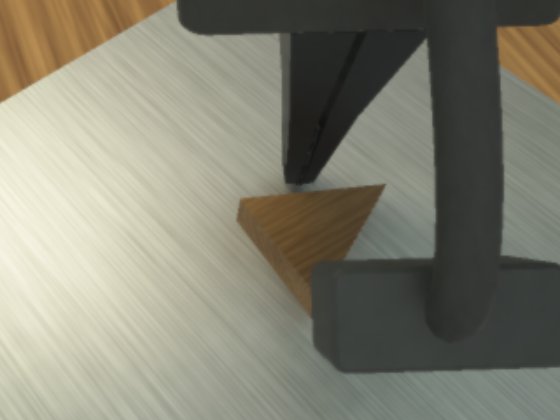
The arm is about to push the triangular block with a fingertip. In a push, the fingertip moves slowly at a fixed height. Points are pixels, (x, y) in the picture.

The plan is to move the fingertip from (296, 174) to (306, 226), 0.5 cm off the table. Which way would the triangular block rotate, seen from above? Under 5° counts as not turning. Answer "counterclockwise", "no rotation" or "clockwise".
no rotation
